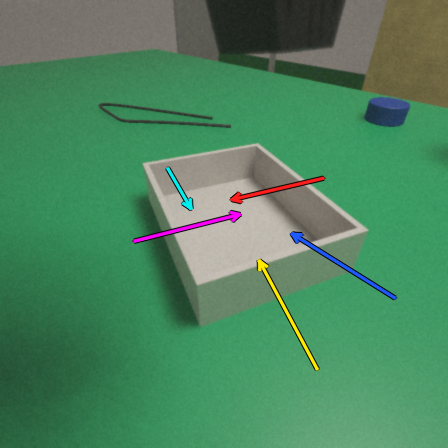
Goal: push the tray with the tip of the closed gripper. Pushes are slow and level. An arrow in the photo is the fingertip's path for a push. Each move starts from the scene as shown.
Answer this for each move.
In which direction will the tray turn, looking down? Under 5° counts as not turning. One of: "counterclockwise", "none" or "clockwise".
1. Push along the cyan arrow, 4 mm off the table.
counterclockwise
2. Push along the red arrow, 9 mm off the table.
counterclockwise
